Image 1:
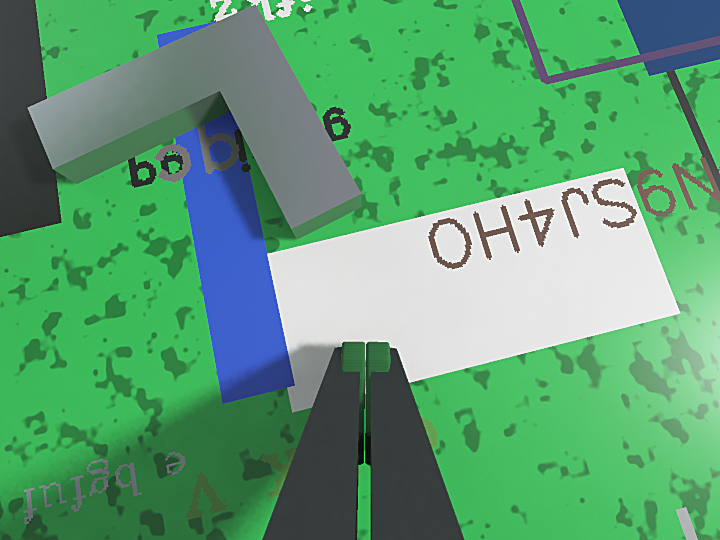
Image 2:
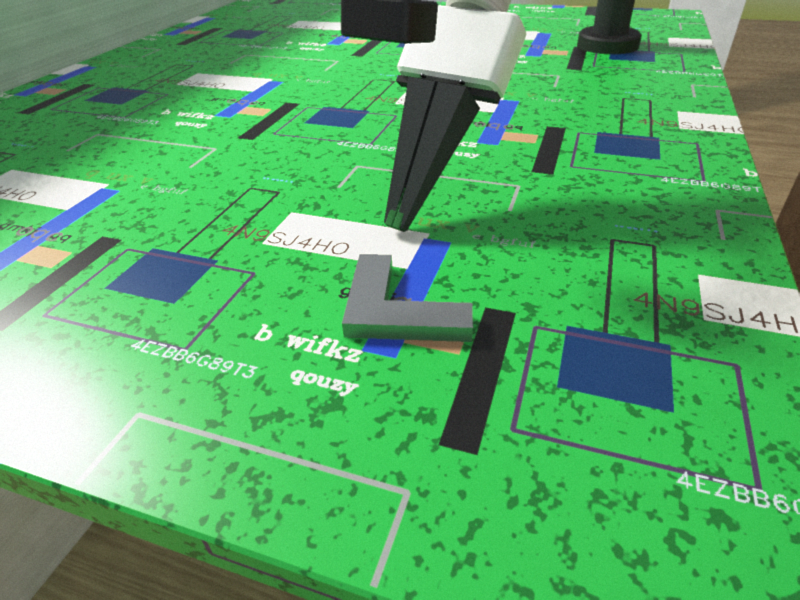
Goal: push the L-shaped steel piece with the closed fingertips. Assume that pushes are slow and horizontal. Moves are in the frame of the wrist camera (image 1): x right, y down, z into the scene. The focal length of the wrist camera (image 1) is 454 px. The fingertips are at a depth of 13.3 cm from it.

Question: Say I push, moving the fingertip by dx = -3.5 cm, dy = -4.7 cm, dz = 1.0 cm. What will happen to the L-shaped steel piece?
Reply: It slides along with almost no turn.

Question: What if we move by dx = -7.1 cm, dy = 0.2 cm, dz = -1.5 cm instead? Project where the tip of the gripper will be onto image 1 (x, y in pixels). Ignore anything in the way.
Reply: (93, 375)

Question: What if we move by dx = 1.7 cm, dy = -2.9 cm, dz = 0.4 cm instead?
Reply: (420, 258)
